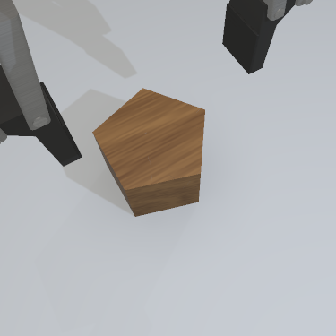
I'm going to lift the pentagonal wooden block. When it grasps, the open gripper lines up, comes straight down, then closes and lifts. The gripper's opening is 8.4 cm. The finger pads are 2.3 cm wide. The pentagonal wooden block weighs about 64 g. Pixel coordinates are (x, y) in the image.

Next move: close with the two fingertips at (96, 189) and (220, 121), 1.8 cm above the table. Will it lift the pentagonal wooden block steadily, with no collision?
Yes.
